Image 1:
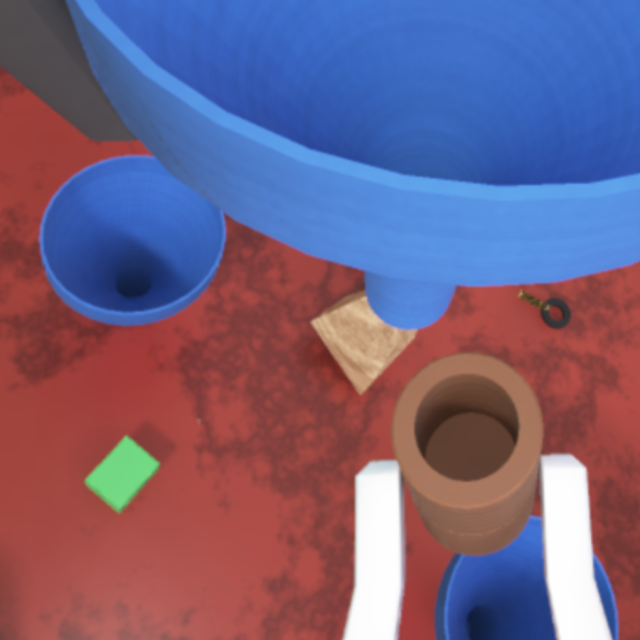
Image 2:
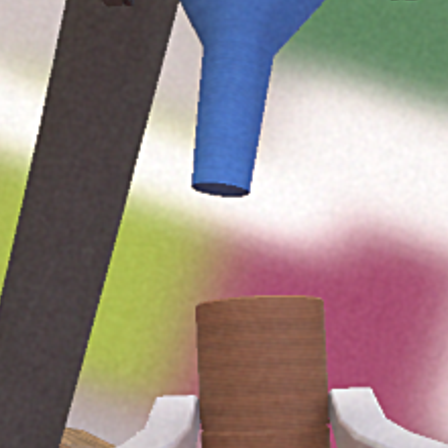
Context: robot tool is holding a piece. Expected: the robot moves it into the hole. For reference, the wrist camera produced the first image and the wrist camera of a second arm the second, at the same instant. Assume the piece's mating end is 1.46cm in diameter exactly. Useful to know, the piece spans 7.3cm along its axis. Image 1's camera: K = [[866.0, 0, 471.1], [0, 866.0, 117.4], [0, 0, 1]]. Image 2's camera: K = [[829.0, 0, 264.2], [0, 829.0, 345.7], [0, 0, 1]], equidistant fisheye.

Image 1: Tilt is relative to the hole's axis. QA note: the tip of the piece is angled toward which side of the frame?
Left
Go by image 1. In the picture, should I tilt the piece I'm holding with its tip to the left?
No
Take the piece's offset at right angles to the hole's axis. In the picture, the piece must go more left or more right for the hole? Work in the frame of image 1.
More right
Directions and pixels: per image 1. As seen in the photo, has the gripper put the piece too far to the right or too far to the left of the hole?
It has put it too far to the left.
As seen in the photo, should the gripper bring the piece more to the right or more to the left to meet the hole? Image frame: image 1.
It should bring it more to the right.
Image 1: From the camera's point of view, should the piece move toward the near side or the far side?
Toward the near side.
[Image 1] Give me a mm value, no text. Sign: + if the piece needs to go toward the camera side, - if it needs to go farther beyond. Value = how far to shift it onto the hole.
12.9
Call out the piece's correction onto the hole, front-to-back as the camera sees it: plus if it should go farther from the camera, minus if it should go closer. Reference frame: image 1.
-12.9 mm
